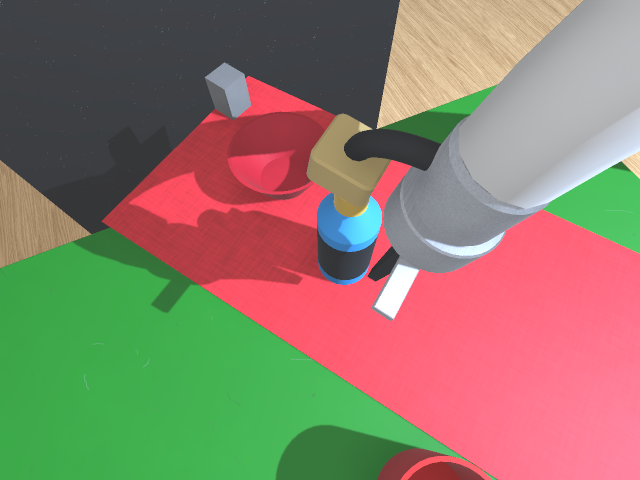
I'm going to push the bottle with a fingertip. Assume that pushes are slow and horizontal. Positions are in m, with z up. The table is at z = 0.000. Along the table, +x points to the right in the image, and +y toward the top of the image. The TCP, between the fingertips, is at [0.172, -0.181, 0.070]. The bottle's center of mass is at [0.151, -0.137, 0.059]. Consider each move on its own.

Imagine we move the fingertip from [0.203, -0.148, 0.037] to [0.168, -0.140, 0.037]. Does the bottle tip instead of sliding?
No

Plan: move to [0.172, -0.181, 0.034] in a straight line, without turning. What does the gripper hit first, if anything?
Nothing
